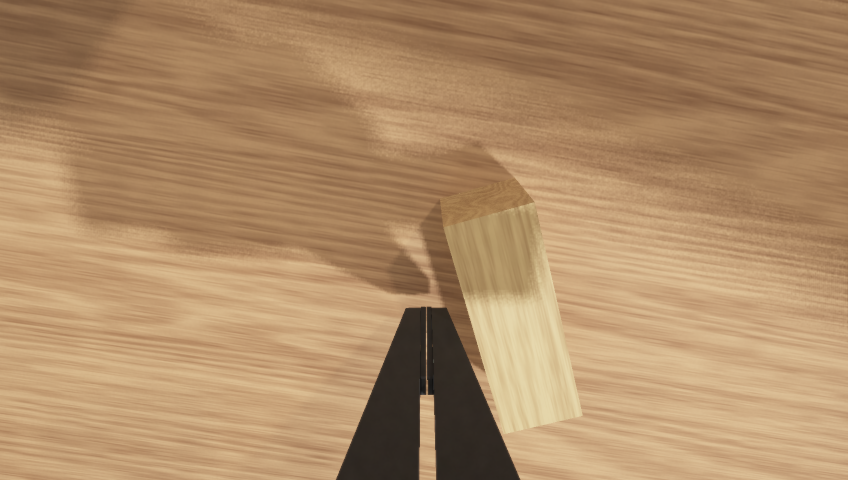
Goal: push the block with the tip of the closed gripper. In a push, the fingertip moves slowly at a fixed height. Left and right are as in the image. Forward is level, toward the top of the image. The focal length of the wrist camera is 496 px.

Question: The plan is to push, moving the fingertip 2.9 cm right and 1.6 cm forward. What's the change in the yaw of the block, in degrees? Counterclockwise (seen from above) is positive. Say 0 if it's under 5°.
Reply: -38

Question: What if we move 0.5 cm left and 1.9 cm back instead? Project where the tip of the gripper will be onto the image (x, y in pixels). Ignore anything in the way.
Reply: (410, 370)

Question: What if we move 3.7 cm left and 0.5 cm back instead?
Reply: (300, 327)

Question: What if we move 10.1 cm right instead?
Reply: (772, 313)
